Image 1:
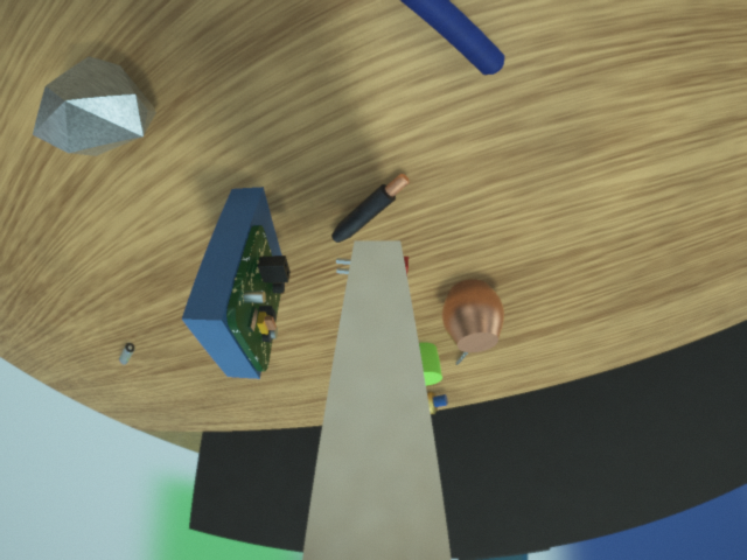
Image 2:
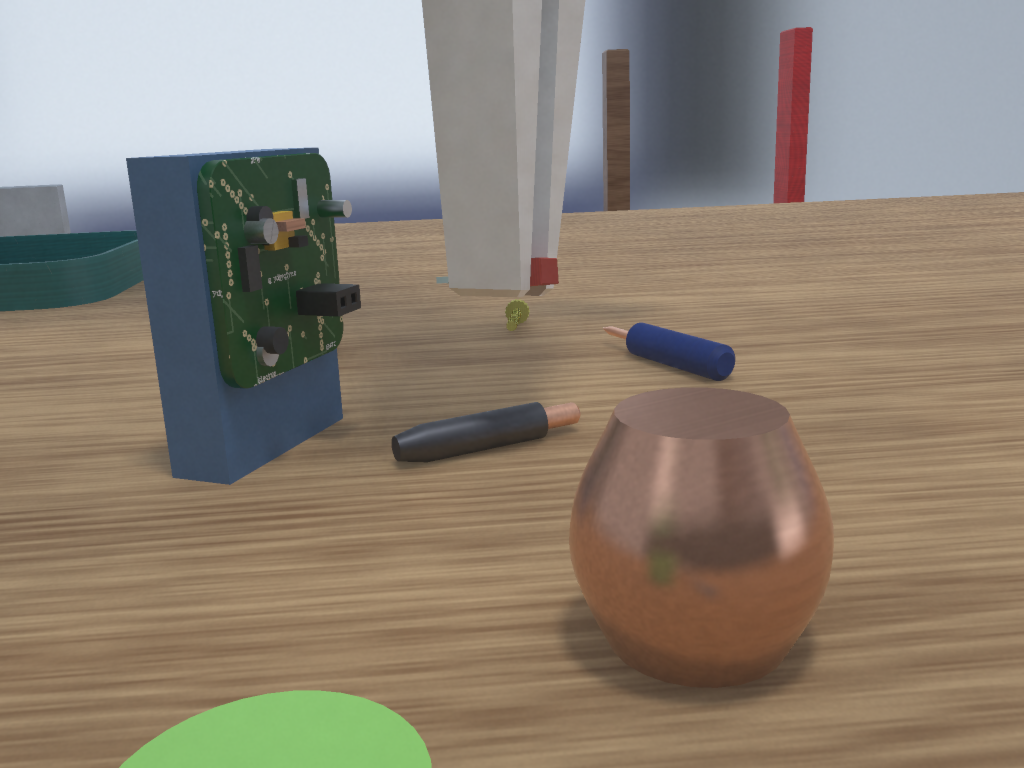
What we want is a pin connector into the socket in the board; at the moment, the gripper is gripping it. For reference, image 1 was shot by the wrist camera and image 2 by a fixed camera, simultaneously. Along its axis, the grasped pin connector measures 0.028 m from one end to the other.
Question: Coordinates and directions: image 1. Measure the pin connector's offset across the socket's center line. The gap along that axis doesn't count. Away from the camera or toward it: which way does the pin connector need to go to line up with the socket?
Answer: away

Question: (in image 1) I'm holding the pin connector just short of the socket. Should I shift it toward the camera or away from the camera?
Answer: I should shift it away from the camera.

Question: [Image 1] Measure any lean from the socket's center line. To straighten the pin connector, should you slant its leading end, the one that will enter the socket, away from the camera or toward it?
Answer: toward

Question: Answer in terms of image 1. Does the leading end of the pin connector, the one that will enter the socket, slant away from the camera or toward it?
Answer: away

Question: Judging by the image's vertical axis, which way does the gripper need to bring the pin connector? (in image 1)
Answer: Down

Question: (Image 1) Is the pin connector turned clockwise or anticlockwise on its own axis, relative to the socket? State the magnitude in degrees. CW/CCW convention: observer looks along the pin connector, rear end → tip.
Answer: 9.2° clockwise

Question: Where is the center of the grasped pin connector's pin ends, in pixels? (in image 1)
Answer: (336, 265)

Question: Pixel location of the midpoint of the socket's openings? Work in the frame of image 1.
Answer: (287, 269)

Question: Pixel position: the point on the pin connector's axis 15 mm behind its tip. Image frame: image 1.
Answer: (374, 269)

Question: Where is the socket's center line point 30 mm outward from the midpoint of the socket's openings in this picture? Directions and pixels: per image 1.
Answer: (358, 269)

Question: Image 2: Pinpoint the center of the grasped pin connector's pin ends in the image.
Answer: (442, 280)

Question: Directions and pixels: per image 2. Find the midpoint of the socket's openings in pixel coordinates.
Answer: (349, 300)

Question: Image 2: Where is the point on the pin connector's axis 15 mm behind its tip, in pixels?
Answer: (499, 275)

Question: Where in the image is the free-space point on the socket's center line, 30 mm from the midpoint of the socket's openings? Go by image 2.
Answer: (461, 304)

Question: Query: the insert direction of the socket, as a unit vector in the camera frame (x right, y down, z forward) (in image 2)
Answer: [-0.93, -0.06, 0.35]

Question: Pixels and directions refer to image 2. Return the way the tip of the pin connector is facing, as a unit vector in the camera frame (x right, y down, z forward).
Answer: [-0.92, 0.03, 0.40]

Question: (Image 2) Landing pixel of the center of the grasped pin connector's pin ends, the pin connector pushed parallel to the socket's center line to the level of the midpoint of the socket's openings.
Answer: (362, 278)

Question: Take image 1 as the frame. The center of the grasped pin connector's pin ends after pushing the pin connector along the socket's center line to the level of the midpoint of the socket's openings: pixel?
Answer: (282, 265)

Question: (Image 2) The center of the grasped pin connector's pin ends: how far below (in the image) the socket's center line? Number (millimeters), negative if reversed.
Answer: -5.5

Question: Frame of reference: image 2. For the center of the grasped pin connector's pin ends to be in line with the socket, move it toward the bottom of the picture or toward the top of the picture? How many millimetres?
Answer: 5.5 mm down

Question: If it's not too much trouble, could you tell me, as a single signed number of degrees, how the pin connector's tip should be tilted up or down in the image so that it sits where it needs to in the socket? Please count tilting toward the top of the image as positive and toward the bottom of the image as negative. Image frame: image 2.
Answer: +5.7°

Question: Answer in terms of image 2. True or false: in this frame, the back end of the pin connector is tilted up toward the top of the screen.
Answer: True
